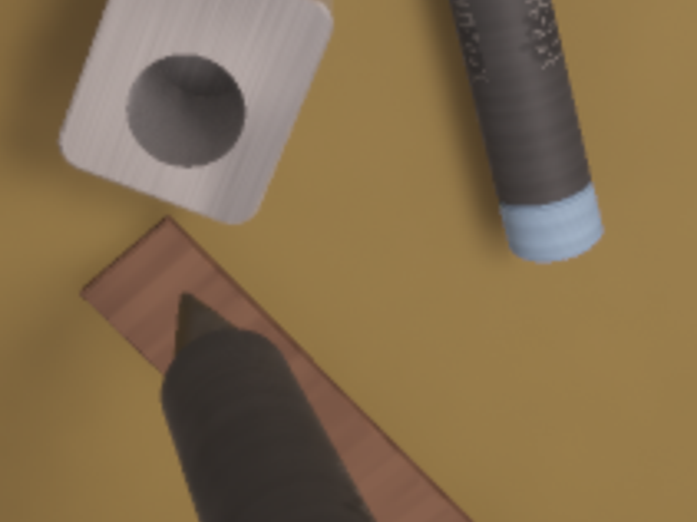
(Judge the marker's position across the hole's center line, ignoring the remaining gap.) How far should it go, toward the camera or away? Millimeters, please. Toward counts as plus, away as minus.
+24.1 mm
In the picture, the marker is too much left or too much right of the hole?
Too much right
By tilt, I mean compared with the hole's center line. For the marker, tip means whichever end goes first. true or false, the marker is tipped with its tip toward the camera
false
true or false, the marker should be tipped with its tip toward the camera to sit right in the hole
true
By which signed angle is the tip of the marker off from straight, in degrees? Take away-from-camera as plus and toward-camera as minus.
+7°
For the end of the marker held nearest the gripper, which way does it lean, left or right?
right
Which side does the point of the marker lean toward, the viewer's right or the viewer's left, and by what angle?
The viewer's left, 14°
